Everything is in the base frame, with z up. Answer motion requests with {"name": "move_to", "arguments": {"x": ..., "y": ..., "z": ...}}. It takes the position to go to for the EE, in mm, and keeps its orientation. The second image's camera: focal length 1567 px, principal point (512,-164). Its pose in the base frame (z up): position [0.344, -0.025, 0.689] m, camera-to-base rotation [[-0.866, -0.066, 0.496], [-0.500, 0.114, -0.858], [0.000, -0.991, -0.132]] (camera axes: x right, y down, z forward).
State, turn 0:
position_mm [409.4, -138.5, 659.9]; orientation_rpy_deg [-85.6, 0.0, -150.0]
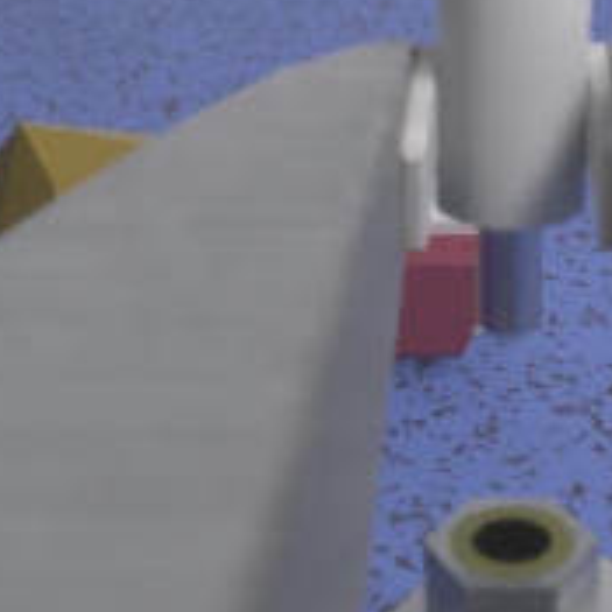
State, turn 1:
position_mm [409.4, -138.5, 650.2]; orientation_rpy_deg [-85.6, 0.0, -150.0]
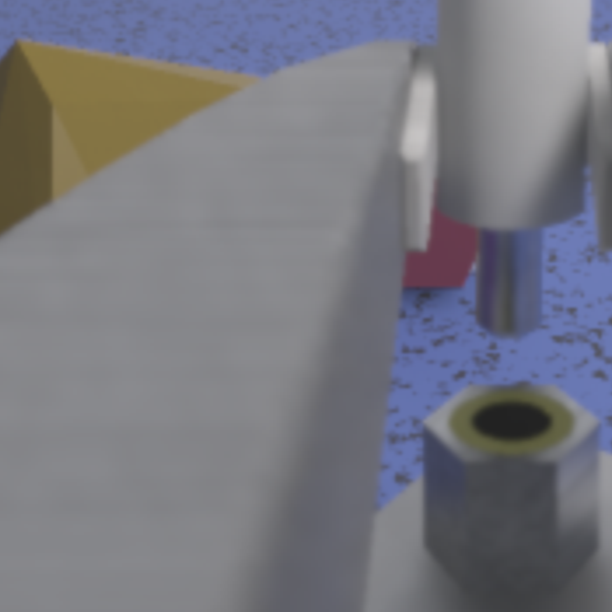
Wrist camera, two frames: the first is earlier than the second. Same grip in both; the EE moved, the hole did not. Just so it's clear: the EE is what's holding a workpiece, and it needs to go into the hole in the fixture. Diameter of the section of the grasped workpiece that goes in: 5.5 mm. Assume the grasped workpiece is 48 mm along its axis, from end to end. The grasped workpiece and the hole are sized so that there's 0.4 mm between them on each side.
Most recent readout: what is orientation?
[-85.6, 0.0, -150.0]
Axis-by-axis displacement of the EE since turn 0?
[0.0, 0.0, -9.7]
